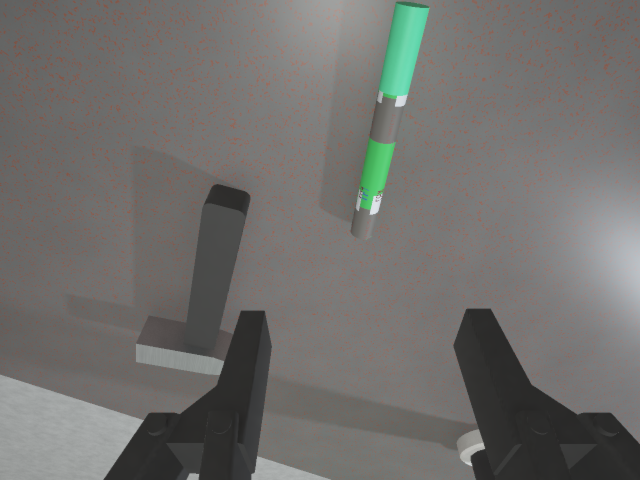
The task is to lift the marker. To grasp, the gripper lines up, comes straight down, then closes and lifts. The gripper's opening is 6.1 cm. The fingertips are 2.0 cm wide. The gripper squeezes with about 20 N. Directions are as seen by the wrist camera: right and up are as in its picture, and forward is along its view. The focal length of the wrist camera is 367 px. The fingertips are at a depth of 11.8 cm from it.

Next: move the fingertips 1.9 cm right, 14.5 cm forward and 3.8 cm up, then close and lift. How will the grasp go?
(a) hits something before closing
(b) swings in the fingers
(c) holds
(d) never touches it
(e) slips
c

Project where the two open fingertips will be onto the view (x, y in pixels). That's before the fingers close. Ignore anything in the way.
(322, 227) and (408, 225)

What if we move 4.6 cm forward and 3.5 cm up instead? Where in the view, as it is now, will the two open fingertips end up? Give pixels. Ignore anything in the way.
(283, 227) and (419, 225)

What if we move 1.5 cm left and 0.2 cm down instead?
(223, 337) and (413, 335)

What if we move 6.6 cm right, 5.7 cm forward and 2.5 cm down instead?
(422, 352) and (552, 352)

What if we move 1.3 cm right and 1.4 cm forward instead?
(310, 320) and (480, 318)

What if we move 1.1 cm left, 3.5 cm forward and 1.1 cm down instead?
(253, 335) and (399, 334)

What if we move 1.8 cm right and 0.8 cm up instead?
(325, 305) and (516, 303)

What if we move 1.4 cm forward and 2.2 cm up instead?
(274, 259) and (444, 257)
